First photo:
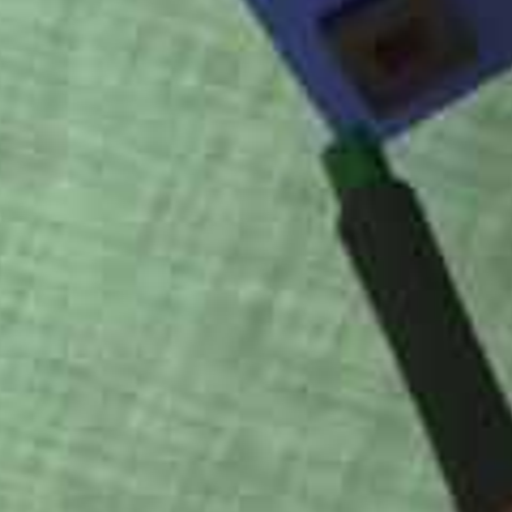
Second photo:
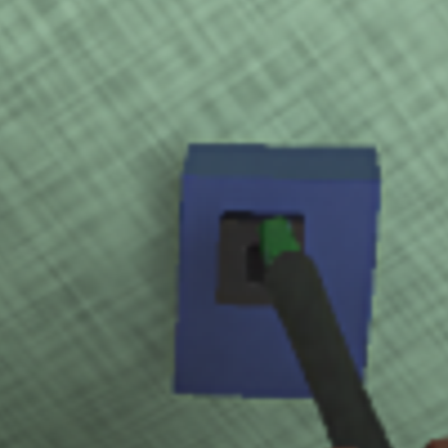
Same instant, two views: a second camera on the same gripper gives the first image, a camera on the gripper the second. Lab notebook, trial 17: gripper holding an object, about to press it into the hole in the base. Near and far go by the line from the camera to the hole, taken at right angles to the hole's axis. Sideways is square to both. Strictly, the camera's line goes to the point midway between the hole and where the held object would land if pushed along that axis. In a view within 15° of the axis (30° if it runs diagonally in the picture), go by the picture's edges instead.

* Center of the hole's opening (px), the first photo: (404, 47)

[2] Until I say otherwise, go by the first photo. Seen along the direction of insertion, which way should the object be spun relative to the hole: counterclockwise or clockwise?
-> It should be spun clockwise.

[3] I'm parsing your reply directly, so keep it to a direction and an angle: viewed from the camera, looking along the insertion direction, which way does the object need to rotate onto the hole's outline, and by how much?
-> clockwise 11°
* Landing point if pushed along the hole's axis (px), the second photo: (276, 203)
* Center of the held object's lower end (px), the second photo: (274, 237)
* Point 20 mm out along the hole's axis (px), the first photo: (471, 169)
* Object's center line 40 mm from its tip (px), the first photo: (462, 407)

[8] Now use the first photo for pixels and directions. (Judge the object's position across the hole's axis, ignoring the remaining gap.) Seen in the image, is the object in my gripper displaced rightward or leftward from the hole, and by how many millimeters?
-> Leftward, 9.6 mm

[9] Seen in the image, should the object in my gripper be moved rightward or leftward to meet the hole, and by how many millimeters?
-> Rightward, 9.6 mm

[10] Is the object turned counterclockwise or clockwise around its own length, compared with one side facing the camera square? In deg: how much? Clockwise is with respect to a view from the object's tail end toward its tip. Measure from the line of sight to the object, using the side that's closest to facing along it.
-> Counterclockwise, 20 degrees
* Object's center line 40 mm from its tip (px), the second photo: (339, 394)
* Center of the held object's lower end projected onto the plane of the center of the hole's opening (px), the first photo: (318, 81)
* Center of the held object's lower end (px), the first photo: (350, 152)
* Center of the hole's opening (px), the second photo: (260, 264)
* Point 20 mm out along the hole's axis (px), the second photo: (255, 328)

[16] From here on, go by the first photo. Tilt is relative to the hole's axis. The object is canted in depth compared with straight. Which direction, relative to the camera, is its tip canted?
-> Away from the camera

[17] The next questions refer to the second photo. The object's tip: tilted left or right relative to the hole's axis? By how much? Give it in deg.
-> Left, 11 degrees

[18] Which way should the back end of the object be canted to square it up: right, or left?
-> It should be canted left.
